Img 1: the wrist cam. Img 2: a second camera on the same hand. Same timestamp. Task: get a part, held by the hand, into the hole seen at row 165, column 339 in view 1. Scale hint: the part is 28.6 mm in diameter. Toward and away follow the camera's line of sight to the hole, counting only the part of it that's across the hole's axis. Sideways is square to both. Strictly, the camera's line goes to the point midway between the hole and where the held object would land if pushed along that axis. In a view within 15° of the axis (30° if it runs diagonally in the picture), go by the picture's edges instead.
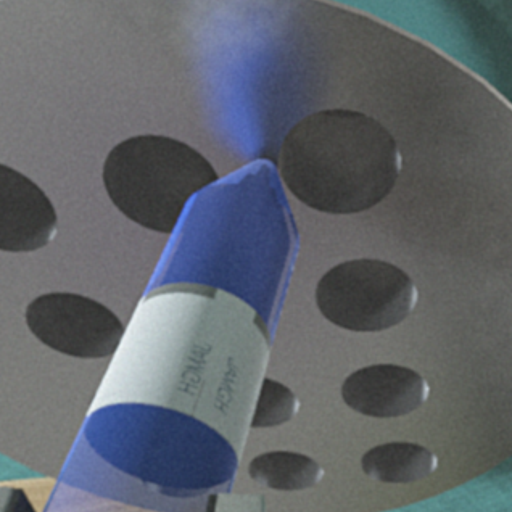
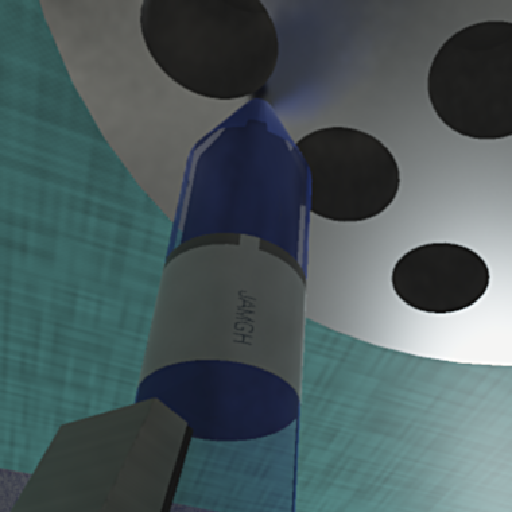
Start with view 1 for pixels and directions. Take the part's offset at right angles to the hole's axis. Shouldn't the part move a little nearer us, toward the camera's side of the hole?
Yes
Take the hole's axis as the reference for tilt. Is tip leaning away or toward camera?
toward
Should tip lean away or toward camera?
away
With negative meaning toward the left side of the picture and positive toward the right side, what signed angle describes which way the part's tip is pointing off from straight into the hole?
+7°
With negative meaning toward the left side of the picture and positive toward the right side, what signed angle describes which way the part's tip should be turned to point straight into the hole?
-7°
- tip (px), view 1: (264, 170)
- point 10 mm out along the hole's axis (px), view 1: (338, 187)
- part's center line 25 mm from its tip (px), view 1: (241, 231)
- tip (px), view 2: (258, 110)
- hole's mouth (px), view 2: (210, 38)
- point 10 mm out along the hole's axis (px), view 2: (201, 57)
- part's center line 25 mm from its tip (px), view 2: (250, 175)
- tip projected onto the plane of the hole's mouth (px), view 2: (260, 105)
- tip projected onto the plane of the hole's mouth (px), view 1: (265, 164)
